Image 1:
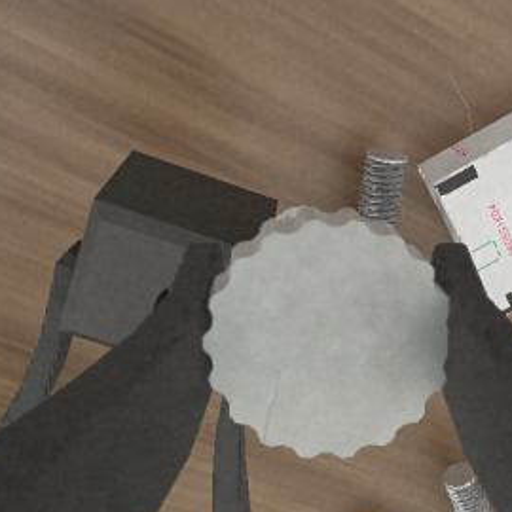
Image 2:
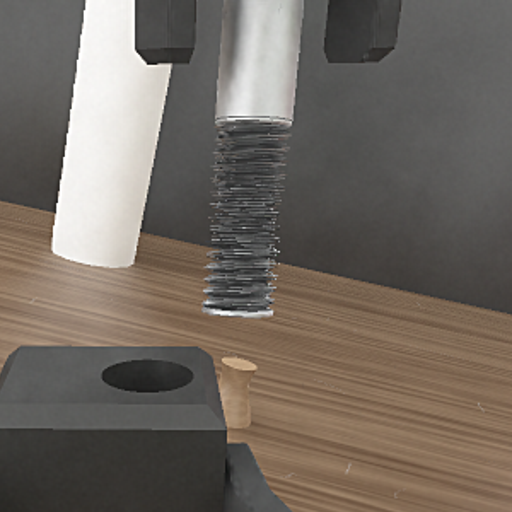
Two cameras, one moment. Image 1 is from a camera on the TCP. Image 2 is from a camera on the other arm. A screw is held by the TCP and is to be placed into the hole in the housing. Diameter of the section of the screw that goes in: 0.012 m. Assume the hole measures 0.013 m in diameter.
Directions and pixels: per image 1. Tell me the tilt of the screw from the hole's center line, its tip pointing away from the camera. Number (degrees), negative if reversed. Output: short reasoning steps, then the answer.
If it were straight, the screw would be seen about 21° from end-on
It's seen about 12° from end-on
Its back end leans 21 - 12 = 9° toward the camera, so its tip points away from the camera
=> 9

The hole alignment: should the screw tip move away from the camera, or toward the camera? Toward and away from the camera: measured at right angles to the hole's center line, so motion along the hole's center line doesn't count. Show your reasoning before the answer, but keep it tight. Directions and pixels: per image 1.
Image 1: tip at [301, 238], hole at [188, 314]
Image 2: tip at [237, 313], hole at [147, 375]
Let g be the gap along the axis, d the offset away from image 1's camera, and s the offset to the right in image 1
s ≈ 16.4 mm
In image 1 it looks -19.1 mm out along the axis: 0.45 g + 0.89 d - 0.1 s = -19.1
In image 2 it looks 10.1 mm out along the axis: 0.93 g - 0.35 d + 0.03 s = 10.1
Solving: g = 2.5 mm, d = -20.9 mm
=> Away

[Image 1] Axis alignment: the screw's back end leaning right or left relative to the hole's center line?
Right
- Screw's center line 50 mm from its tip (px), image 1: [325, 324]
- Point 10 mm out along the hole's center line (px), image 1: [179, 339]
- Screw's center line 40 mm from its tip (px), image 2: [260, 42]
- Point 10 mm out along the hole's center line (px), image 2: [148, 305]
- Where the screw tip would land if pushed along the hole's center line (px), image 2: [236, 327]
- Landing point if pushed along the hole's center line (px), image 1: [302, 233]

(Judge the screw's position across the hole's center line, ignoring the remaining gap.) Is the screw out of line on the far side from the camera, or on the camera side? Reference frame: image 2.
On the far side from the camera, 23.2 mm.

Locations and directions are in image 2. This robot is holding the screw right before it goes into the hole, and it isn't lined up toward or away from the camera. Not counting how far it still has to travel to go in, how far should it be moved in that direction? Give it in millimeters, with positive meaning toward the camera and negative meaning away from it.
+23.2 mm
